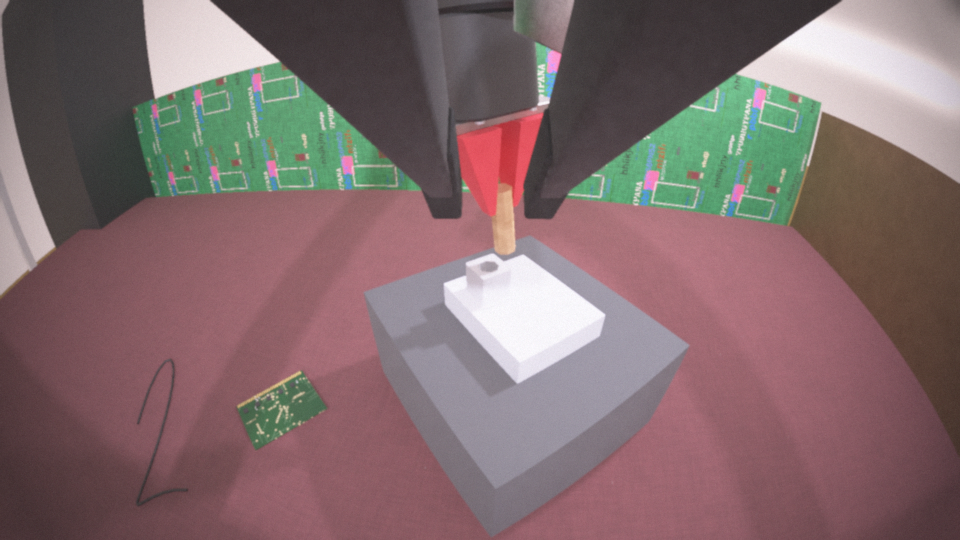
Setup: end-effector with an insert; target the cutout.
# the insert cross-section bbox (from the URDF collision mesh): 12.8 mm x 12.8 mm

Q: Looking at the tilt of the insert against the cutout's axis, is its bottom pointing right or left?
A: right
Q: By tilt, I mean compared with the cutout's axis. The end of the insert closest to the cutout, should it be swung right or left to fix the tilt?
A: It should be swung left.
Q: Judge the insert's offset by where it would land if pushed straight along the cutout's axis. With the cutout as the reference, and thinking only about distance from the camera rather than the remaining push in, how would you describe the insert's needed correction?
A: Closer to the camera
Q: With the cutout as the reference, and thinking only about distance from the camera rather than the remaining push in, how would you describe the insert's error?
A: Further from the camera than the target
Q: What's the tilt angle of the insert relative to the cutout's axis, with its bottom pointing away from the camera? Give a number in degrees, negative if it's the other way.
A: 4
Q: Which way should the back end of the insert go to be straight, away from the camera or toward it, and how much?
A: Away from the camera, 4 degrees.
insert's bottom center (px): (505, 248)
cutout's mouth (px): (488, 266)
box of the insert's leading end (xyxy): [495, 243, 515, 254]
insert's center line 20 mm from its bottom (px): (503, 222)
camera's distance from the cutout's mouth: 24.8 cm
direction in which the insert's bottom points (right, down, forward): [0.10, 0.79, 0.61]
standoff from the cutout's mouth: 11.4 mm
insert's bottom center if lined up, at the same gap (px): (488, 251)
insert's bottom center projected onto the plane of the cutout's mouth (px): (504, 263)
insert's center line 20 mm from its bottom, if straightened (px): (506, 221)
